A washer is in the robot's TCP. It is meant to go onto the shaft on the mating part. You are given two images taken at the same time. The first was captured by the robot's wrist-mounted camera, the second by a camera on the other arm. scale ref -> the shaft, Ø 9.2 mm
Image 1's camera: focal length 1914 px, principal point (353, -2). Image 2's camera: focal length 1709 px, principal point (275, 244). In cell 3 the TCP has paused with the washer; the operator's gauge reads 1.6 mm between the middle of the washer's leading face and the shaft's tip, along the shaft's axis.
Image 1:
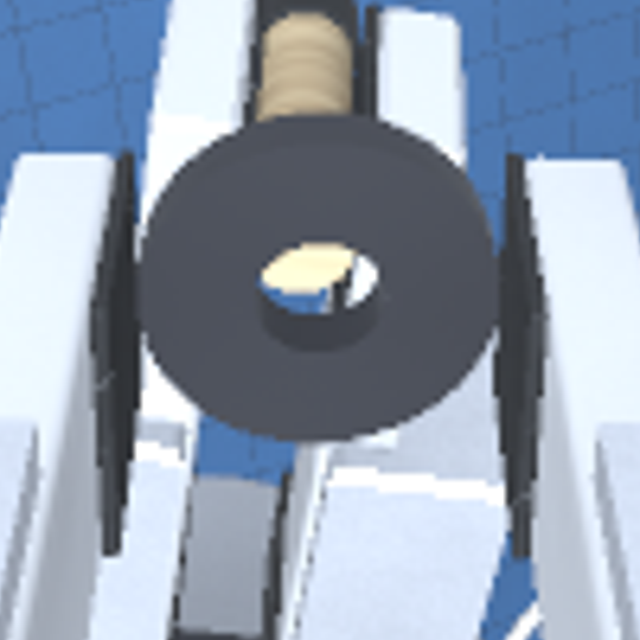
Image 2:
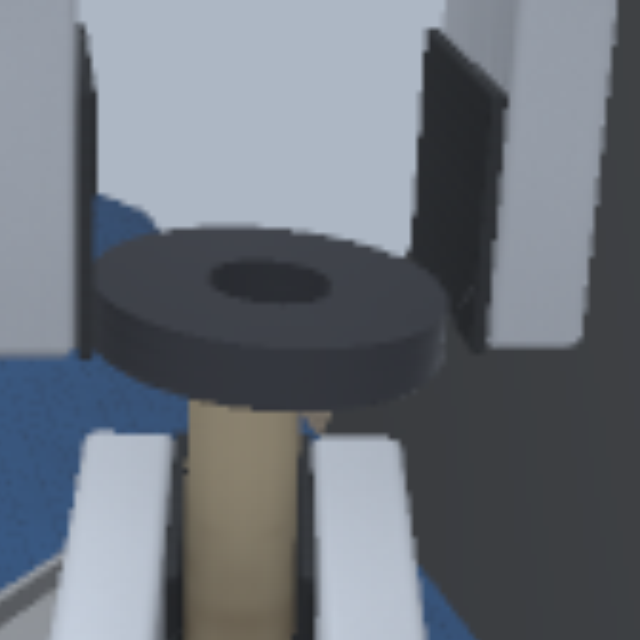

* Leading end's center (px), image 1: (317, 262)
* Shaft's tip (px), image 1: (299, 243)
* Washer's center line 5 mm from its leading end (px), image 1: (320, 298)
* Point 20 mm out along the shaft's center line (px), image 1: (295, 378)
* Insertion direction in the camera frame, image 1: [-0.01, -0.37, 0.93]
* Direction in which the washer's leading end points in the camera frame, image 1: [-0.06, -0.45, 0.89]
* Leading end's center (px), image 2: (264, 341)
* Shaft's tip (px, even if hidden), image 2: (245, 357)
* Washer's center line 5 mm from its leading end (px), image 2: (270, 283)
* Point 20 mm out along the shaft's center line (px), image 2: (250, 114)
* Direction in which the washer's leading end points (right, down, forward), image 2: [-0.09, 0.95, 0.31]
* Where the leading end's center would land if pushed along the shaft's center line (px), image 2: (264, 360)
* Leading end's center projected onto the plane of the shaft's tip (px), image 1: (317, 252)
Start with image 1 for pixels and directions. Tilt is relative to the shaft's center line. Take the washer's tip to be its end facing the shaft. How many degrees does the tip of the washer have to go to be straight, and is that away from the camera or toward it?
5°, away from the camera
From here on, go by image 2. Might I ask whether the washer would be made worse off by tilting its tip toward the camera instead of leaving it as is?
No
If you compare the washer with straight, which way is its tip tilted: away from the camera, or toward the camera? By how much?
Away from the camera, 5 degrees
